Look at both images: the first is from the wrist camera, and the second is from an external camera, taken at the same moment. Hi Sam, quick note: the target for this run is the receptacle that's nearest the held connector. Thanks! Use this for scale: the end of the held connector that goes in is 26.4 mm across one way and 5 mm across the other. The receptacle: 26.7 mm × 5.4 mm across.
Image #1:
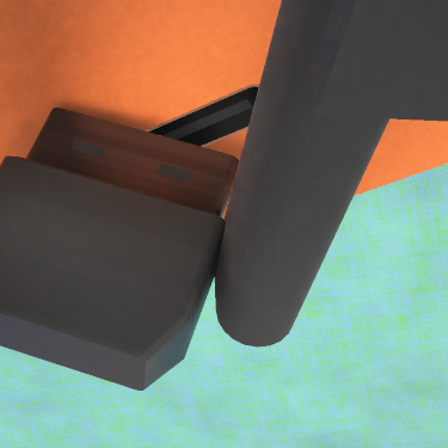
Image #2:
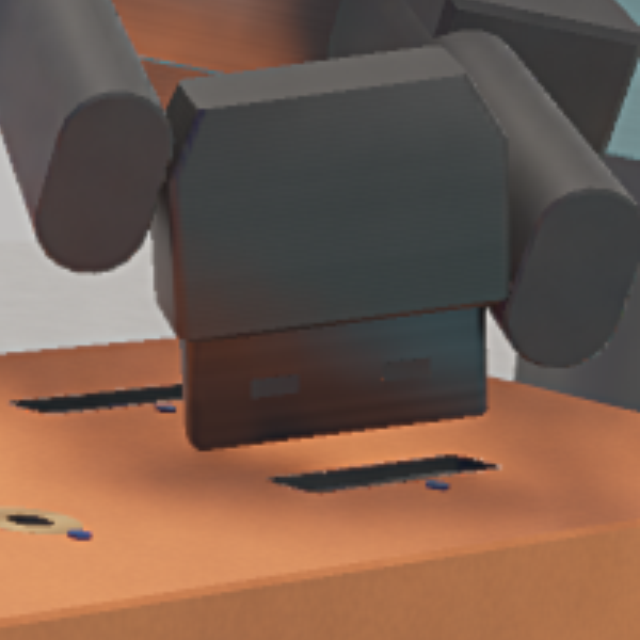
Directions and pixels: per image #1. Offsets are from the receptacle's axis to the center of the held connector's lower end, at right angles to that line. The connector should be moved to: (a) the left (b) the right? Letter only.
b
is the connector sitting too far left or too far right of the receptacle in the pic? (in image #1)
too far left
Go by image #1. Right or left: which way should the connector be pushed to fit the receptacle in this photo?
It should be pushed to the right.
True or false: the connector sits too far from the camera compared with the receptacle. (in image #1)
False
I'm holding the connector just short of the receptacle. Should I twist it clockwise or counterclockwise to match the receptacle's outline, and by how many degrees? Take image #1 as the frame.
Counterclockwise, 35.8 degrees.
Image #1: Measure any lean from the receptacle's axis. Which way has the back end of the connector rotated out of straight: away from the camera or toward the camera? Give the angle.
Away from the camera, 10.8°
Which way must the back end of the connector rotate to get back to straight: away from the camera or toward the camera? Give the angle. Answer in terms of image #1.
Toward the camera, 10.8°
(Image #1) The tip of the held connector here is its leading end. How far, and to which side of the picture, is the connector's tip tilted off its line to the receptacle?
11.0° to the right
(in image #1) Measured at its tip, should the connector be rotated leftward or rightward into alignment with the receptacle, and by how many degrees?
Leftward, 11.0°
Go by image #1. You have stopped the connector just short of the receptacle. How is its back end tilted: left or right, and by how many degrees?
Left, 11.0°
